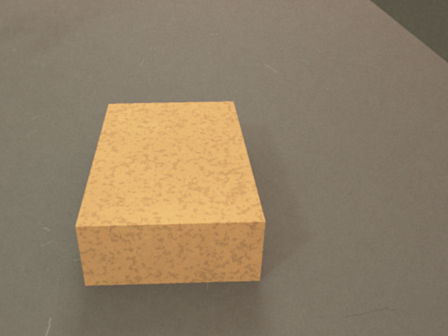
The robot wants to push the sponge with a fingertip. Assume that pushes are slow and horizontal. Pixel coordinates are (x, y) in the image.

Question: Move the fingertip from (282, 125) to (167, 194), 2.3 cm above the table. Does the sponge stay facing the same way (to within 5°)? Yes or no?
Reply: No
